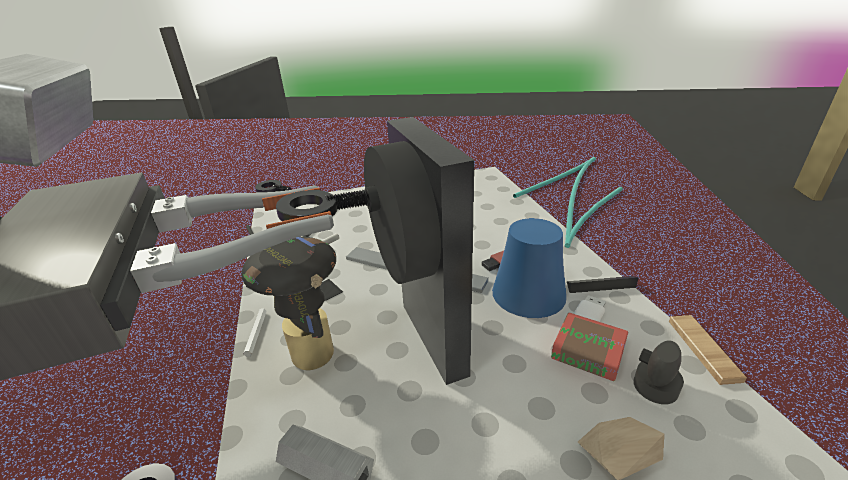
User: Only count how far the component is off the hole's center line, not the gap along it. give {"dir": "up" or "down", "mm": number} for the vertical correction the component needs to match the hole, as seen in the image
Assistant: {"dir": "down", "mm": 2}
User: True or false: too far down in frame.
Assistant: False
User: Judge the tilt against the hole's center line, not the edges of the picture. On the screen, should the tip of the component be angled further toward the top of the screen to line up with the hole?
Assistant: Yes
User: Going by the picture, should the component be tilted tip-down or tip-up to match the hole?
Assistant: tip-up
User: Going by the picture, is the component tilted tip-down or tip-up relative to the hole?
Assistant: tip-down
